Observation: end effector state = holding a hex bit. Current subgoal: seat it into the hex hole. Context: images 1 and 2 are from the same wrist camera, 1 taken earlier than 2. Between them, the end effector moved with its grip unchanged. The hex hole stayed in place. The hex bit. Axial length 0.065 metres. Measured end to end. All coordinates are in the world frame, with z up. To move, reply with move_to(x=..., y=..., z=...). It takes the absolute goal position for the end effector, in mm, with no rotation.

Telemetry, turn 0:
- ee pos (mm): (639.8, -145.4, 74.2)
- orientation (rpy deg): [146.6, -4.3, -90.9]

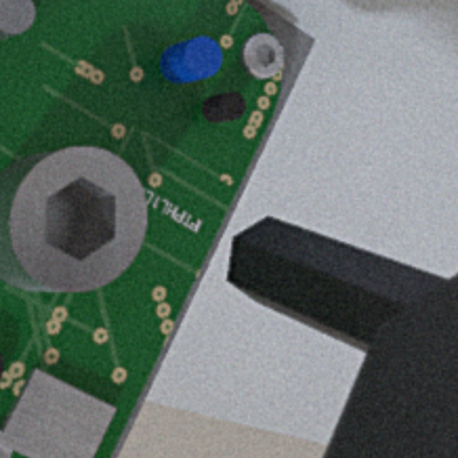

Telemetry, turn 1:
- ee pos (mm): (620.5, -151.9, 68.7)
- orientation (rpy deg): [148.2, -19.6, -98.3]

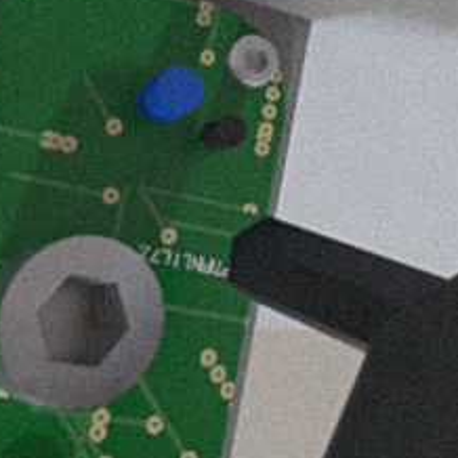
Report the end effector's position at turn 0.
(639.8, -145.4, 74.2)
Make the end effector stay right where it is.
move_to(x=620.5, y=-151.9, z=68.7)
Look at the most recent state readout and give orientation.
[148.2, -19.6, -98.3]
